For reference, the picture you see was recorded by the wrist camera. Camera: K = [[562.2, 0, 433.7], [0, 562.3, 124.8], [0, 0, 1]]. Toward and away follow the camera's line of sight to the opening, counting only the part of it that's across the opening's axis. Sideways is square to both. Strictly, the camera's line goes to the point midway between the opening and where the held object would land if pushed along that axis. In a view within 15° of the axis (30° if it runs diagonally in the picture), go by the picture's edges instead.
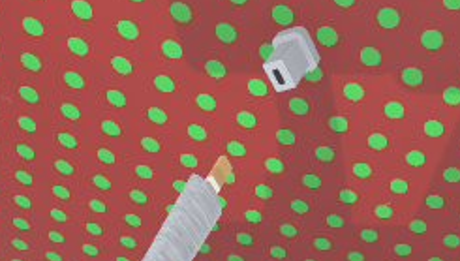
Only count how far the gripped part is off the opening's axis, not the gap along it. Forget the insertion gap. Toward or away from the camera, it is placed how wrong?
Too far away from the camera
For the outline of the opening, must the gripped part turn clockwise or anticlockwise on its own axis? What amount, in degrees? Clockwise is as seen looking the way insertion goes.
Hard to tell from this view: probably between 6° clockwise and 29° anticlockwise. I'd look again from closer, or from another side.
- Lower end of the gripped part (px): (226, 161)
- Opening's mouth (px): (278, 76)
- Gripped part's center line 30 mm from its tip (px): (175, 246)
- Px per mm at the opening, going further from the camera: 2.9
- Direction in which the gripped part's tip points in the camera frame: [0.06, -0.55, 0.83]
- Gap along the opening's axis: 25 mm
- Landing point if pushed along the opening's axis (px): (260, 111)
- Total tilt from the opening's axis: 3°
